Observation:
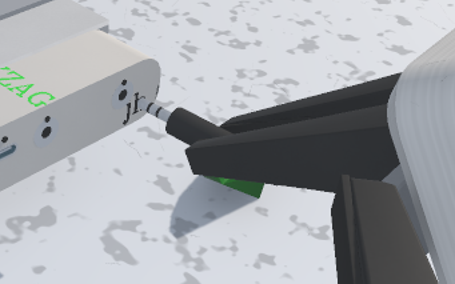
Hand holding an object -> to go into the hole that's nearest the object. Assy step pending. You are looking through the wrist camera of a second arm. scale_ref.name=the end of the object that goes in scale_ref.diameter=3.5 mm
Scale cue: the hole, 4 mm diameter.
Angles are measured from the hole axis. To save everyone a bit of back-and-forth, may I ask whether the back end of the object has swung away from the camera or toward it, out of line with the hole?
Away
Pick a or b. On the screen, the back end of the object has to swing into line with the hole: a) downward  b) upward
a
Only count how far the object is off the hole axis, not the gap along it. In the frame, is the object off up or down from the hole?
up
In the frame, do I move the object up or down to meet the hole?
down
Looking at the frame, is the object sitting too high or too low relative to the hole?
Too high
